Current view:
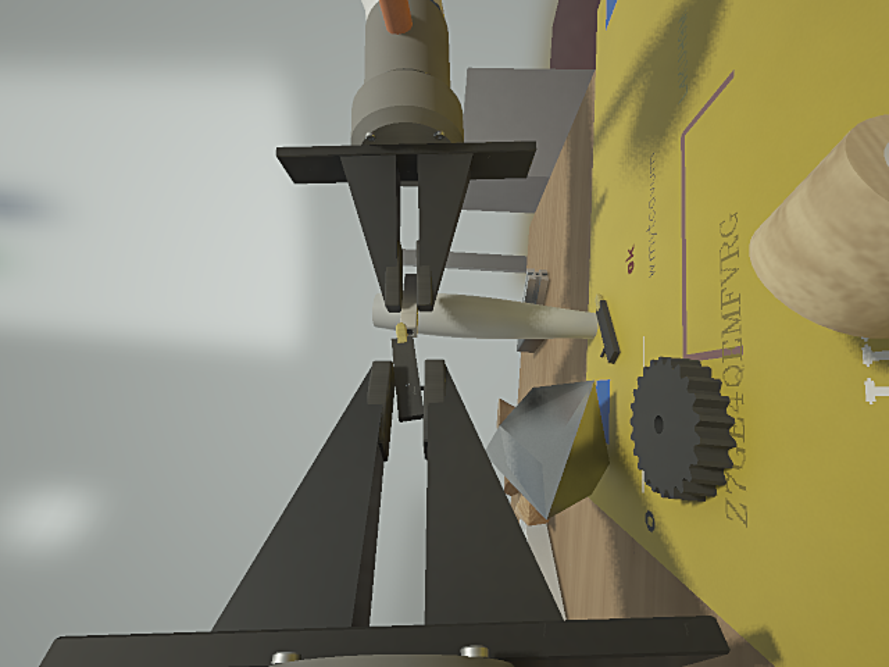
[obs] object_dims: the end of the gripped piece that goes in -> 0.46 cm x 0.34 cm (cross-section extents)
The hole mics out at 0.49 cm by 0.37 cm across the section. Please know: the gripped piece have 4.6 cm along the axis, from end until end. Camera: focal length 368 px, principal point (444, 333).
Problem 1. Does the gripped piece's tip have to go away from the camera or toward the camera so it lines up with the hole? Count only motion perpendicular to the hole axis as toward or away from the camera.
away

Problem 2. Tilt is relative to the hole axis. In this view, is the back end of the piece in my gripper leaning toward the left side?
No

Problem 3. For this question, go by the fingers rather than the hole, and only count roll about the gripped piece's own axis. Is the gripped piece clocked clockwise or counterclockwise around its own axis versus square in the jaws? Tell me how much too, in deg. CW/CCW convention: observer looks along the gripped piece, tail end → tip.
Can't tell exactly from this view: somewhere between 28° clockwise and 18° counterclockwise. I'd look again from closer, or from another side.

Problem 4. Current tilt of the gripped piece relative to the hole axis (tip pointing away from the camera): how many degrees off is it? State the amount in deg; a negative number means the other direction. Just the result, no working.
-2

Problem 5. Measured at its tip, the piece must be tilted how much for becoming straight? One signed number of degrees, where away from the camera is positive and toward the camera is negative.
+2°

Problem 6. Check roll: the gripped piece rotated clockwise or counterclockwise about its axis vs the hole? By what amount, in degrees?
Unclear from this view: somewhere between 6° clockwise and 39° counterclockwise. I'd look again from closer, or from another side.
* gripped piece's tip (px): (400, 324)
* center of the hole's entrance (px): (408, 332)
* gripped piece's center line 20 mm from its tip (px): (404, 359)
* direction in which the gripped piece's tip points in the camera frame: [-0.16, -0.71, 0.68]
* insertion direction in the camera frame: [-0.02, -0.68, 0.73]

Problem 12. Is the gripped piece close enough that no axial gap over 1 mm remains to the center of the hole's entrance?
no
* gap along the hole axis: 8.4 mm
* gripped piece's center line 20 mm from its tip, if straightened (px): (397, 358)
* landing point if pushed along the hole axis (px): (401, 311)
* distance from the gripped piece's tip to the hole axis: 12.9 mm
